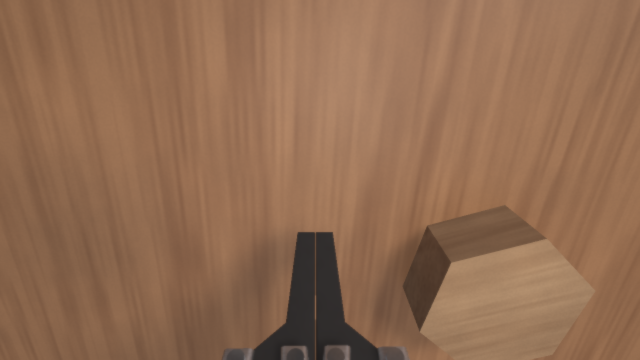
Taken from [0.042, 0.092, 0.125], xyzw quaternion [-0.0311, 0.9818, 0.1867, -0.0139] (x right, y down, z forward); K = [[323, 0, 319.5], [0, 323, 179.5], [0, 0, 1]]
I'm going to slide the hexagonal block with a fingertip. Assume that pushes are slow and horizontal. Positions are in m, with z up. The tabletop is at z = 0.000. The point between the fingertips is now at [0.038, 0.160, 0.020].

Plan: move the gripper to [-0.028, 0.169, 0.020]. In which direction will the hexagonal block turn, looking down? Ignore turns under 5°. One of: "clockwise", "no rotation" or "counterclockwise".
clockwise
